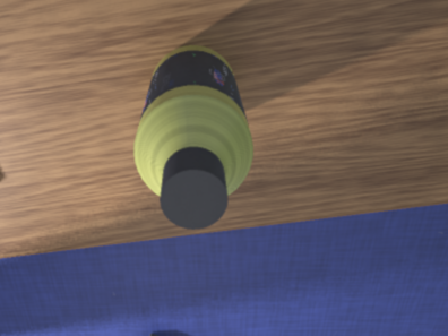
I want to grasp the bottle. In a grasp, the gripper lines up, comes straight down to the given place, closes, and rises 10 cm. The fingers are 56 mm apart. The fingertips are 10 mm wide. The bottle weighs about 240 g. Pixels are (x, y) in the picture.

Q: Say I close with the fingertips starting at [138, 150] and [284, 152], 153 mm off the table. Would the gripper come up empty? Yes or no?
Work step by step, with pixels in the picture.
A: Way in: clear.
Between the pads: nothing. They close 2 mm to the side of it.
Answer: Yes
